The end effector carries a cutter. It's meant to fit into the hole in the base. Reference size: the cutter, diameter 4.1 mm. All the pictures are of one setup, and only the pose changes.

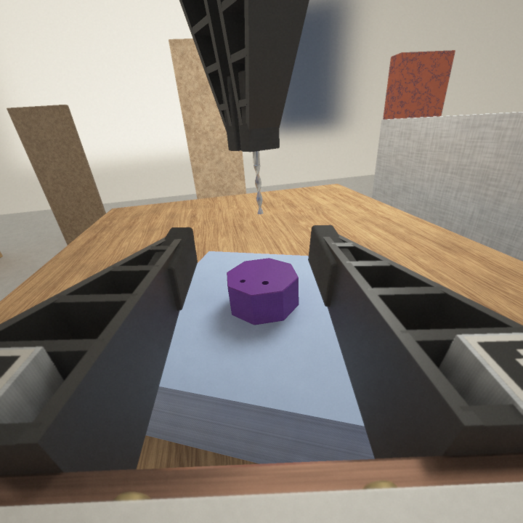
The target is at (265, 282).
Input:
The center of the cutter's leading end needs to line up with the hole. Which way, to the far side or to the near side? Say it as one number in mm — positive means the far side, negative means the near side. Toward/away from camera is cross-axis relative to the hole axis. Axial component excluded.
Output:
0.0
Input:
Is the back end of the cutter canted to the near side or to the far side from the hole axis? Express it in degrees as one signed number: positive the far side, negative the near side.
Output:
0
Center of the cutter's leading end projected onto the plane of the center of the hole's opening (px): (265, 282)
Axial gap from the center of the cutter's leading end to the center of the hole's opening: 52.8 mm

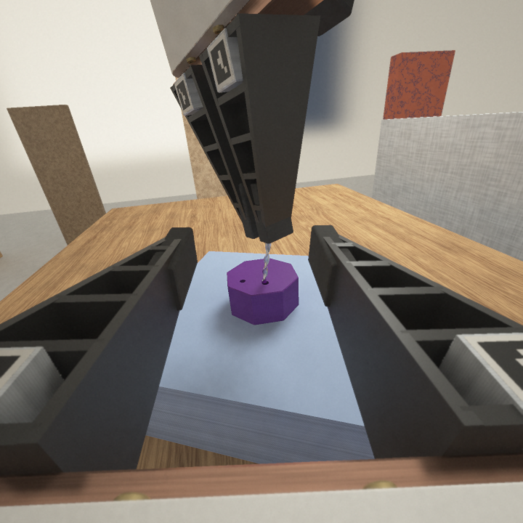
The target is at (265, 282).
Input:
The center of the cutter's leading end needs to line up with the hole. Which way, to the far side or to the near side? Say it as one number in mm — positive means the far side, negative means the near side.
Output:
1.9
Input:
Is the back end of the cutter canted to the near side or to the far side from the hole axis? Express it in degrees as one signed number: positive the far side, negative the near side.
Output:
-3
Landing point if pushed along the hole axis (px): (264, 284)
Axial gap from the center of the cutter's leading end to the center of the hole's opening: 1.7 mm

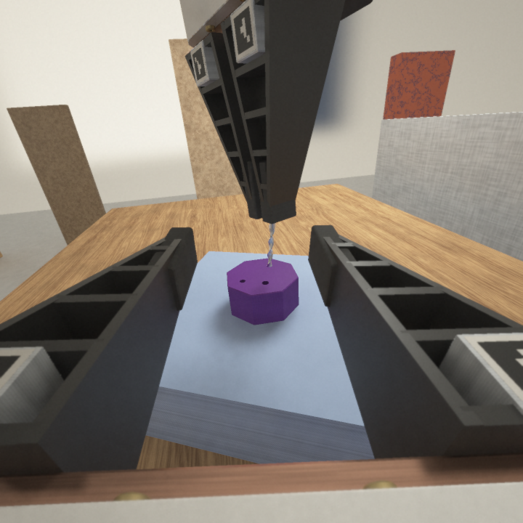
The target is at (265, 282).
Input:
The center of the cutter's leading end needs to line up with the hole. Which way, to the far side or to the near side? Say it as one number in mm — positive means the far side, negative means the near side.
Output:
-3.6
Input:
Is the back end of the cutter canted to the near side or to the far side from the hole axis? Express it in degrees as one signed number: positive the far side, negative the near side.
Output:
-3
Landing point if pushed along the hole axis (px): (270, 279)
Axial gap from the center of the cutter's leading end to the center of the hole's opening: 11.8 mm

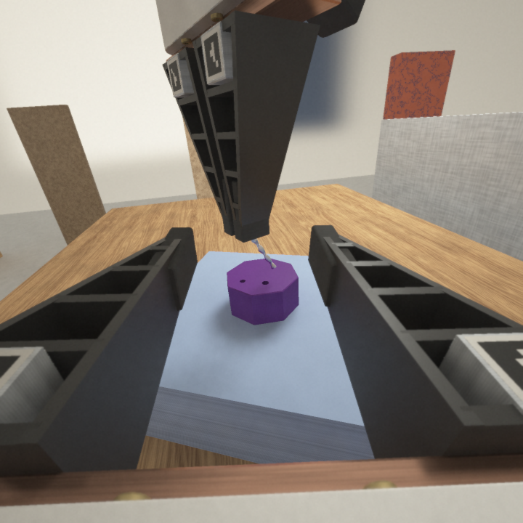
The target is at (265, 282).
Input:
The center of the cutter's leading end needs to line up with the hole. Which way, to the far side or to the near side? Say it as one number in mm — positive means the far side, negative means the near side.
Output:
-5.4
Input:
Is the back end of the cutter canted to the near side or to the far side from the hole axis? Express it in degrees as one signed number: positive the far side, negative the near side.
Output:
-18
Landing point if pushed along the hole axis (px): (274, 278)
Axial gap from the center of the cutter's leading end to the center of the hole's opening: 9.4 mm

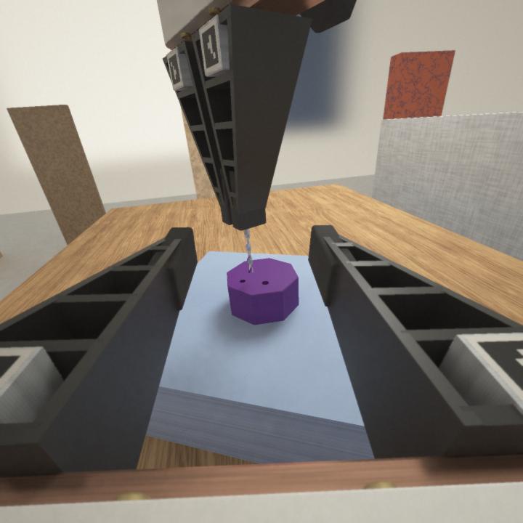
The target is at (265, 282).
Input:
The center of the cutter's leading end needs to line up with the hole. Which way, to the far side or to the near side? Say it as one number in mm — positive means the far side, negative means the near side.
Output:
-3.6
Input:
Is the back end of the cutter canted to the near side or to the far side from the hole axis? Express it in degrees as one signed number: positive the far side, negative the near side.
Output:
0
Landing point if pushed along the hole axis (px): (251, 281)
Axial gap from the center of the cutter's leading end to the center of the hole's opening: 8.0 mm
